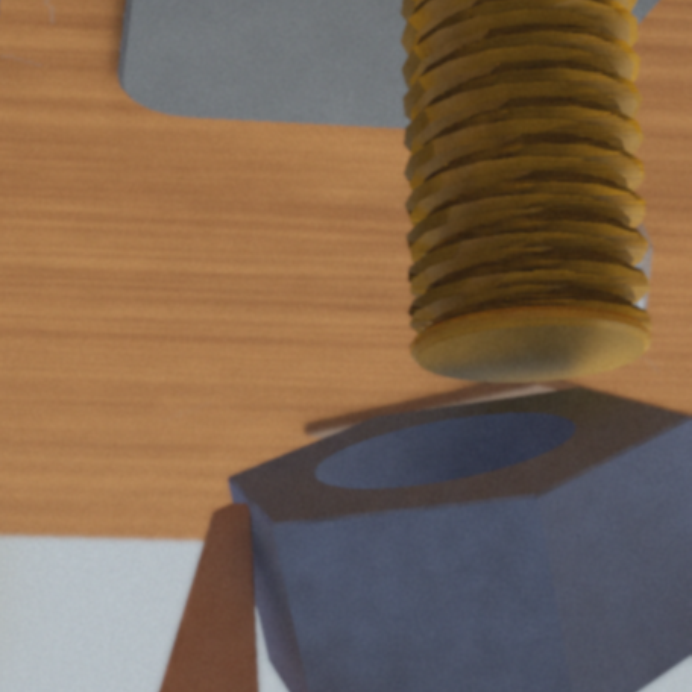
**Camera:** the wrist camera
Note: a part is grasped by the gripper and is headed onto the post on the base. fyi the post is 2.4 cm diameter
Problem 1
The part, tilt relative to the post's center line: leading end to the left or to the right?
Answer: left

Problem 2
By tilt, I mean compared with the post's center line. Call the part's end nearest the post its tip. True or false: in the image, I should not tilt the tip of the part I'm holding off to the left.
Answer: True

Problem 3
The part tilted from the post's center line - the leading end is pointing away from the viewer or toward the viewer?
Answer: toward

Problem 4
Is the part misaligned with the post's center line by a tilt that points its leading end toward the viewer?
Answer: yes

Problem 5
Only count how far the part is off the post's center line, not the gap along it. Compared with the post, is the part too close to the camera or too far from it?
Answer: Too close

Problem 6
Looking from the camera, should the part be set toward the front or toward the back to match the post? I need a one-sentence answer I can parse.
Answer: It should be set toward the back.
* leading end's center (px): [441, 448]
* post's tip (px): [528, 356]
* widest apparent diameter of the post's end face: 226 px
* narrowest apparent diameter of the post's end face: 55 px
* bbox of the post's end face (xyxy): [418, 325, 644, 382]
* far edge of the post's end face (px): [525, 382]
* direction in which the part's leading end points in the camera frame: [-0.23, -0.95, -0.19]
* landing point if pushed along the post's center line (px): [439, 341]
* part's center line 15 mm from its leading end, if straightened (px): [445, 606]
